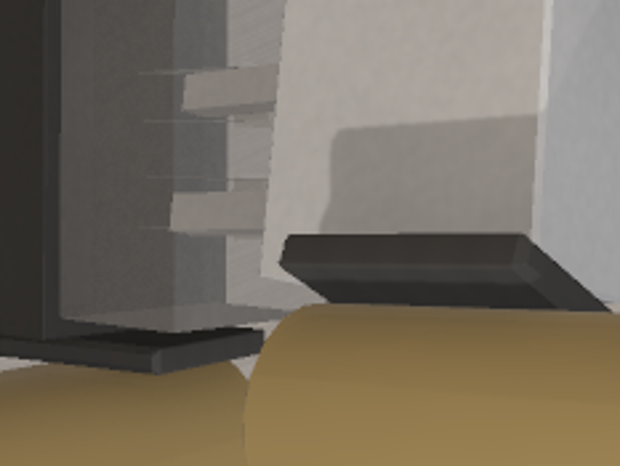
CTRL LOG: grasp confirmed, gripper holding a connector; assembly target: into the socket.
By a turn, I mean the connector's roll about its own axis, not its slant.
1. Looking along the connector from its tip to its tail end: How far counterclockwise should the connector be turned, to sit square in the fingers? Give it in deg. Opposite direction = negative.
+16
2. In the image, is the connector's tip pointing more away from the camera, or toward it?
away
